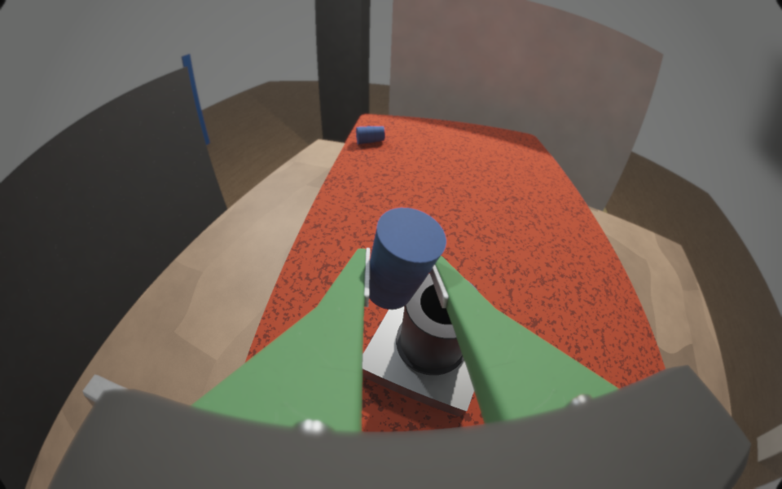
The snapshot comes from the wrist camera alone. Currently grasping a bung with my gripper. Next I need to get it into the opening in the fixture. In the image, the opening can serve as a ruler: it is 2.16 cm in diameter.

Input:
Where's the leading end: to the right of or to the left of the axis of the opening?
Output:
left
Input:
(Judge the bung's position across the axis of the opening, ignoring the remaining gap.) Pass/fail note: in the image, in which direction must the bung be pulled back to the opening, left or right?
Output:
Right
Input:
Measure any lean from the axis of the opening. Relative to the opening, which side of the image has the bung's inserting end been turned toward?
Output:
Left
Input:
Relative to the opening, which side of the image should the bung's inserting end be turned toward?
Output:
Right
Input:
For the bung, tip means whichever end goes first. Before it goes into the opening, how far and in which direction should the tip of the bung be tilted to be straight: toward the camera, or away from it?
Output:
3.1° toward the camera
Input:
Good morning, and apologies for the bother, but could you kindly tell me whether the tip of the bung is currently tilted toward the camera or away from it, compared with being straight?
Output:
Away
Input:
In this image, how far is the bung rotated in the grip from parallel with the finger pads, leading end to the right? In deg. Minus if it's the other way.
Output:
-7.6
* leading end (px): (388, 288)
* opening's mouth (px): (445, 302)
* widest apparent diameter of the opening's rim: 51 px
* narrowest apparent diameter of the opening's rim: 41 px
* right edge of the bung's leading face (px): (411, 295)
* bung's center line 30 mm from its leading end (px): (409, 240)
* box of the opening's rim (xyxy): [420, 282, 470, 324]
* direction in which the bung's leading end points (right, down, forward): [-0.22, 0.63, 0.75]
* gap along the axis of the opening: 7 mm
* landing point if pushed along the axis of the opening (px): (388, 298)
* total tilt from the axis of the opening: 12.1°
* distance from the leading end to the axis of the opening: 24 mm
